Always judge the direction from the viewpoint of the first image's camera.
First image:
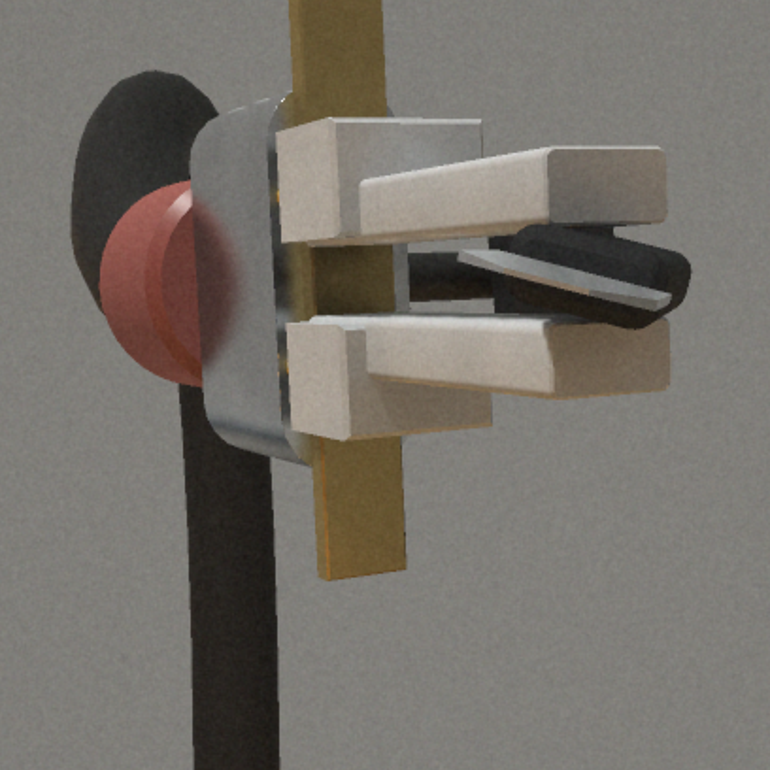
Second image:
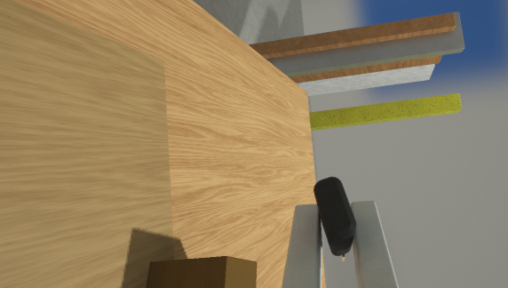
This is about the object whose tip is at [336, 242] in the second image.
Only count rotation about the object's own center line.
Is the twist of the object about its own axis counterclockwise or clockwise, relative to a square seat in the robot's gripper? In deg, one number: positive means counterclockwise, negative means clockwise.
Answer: -16
